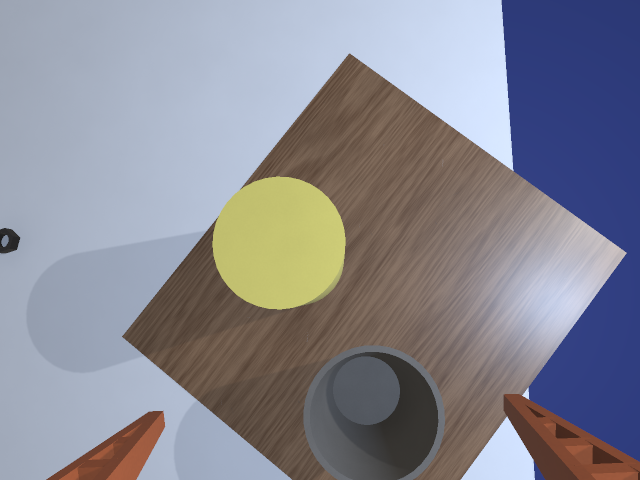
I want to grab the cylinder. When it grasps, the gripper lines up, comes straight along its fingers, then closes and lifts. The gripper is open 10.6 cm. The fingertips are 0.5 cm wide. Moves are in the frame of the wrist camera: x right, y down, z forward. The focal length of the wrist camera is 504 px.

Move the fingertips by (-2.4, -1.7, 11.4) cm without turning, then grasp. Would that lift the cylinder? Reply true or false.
false

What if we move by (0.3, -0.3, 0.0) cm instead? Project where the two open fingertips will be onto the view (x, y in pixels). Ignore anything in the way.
(174, 408) and (513, 392)

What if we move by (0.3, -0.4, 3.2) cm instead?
(198, 377) and (479, 363)

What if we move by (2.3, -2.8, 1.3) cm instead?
(243, 322) and (558, 305)

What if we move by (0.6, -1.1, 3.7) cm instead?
(209, 355) and (483, 341)
